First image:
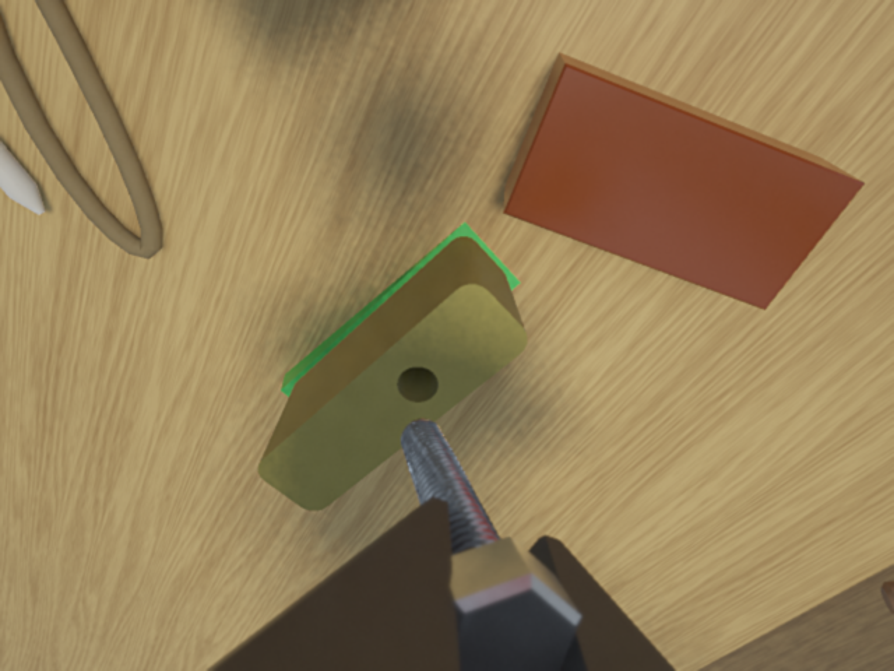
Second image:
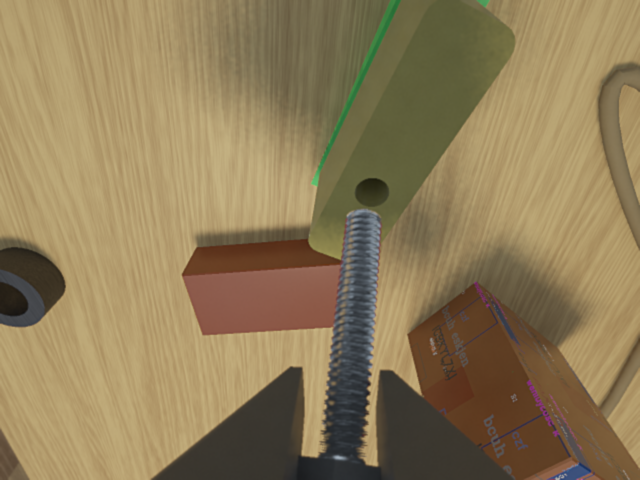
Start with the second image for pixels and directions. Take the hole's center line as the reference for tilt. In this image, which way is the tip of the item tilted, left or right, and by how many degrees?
Right, 4.7 degrees
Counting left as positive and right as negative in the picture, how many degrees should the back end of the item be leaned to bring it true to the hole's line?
-4.7°
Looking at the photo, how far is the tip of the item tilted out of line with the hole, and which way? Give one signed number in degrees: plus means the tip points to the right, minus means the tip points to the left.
4.7°
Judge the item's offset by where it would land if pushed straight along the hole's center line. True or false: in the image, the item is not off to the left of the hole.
False
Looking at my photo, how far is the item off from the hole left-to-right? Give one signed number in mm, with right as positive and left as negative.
-2 mm
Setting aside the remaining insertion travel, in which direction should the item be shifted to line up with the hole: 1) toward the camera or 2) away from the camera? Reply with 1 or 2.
2
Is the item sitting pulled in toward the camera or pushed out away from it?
Pulled in toward the camera, 3 mm.
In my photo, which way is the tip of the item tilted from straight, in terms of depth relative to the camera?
Toward the camera
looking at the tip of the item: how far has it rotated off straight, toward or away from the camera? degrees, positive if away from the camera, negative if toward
-17.5°
